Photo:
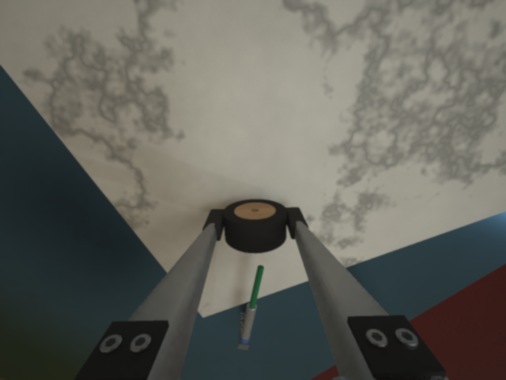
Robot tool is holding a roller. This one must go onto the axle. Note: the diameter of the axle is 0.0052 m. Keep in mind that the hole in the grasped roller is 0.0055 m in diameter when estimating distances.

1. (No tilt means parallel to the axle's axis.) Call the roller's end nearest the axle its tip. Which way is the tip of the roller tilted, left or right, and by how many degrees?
Right, 12 degrees

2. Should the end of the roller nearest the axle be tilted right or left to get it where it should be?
left

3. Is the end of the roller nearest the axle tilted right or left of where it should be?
right

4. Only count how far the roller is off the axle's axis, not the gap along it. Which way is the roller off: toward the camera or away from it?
Toward the camera, 2.3 mm.

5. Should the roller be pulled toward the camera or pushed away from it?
pushed

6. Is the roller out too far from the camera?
No

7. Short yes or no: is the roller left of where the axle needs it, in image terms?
Yes

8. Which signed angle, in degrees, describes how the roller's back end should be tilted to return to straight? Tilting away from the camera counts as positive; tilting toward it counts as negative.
-3°

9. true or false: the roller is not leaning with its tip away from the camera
true
